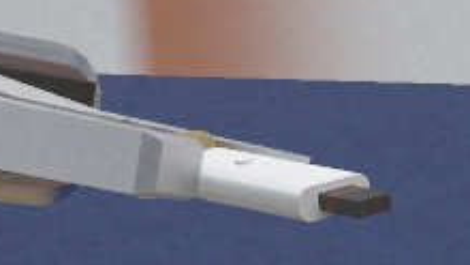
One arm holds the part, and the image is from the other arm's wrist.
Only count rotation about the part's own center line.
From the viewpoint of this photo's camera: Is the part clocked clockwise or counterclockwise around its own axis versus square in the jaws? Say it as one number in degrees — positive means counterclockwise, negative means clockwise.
18
